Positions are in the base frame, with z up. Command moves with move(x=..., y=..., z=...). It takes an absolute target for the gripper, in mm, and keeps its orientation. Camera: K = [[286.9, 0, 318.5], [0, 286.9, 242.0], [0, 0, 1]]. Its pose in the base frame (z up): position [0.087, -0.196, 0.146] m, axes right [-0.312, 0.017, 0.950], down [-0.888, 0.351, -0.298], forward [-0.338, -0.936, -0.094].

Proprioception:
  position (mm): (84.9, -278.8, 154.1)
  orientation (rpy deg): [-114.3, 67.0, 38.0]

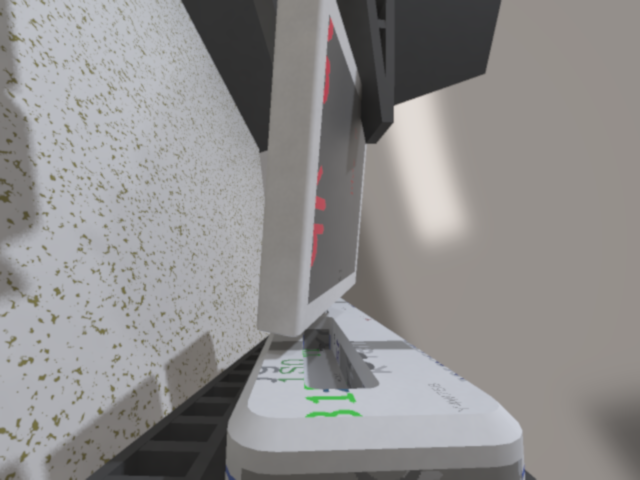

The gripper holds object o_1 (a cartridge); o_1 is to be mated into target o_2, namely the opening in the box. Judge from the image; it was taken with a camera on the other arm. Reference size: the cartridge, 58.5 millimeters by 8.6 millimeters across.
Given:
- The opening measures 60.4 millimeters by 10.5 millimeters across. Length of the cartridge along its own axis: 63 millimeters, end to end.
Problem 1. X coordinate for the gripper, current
84.9
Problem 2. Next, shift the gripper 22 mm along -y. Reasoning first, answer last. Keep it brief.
Now at (84.9, -278.8, 154.1)
Move by (0.0, -22.0, 0.0)
x: 84.9 + 0.0 = 84.9
y: -278.8 - 22.0 = -300.8
z: 154.1 + 0.0 = 154.1
=> move(x=84.9, y=-300.8, z=154.1)
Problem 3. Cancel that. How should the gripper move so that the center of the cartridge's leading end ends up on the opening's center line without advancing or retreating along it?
move(x=89.1, y=-269.4, z=156.0)
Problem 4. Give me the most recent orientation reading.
[-114.3, 67.0, 38.0]
